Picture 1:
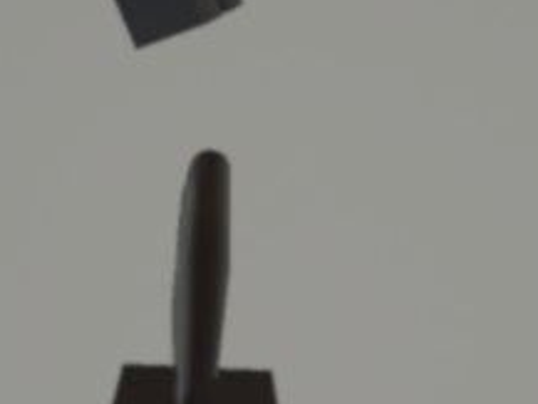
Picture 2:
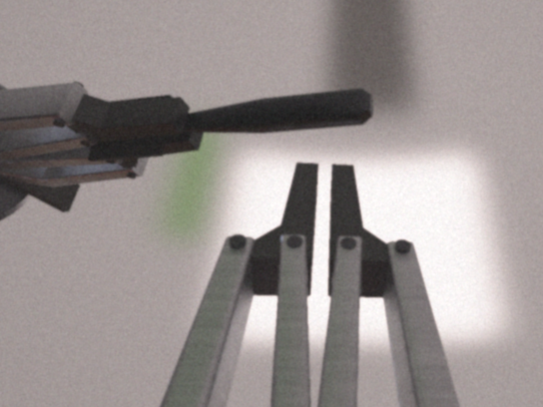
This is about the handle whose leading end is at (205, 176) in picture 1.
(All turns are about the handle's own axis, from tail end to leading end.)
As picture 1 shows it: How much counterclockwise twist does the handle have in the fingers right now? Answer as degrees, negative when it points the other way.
-13

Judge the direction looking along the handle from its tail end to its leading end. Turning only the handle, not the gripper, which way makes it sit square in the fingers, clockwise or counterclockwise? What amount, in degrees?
Counterclockwise, 13°
